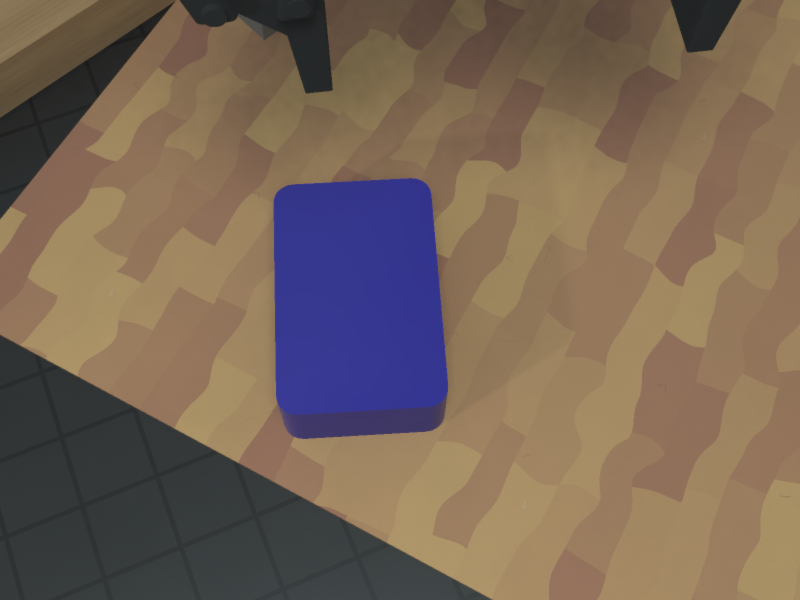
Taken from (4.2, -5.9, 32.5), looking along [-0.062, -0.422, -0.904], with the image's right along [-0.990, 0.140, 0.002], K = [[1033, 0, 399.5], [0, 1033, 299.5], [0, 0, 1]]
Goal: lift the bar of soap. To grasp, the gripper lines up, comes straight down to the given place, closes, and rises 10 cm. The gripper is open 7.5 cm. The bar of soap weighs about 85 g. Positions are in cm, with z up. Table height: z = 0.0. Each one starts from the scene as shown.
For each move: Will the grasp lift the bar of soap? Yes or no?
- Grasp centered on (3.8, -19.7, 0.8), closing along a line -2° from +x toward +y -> Yes
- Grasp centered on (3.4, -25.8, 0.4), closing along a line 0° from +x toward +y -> No
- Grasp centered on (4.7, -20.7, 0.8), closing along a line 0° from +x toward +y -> No
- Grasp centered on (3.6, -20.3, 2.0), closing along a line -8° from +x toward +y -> Yes
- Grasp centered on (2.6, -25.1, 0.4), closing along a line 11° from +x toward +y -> No
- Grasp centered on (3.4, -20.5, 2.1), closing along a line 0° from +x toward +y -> Yes
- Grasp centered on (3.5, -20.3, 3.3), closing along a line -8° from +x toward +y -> No
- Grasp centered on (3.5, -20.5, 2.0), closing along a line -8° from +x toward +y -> Yes
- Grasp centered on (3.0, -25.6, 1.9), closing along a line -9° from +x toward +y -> No
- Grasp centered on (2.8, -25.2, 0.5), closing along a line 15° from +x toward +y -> No
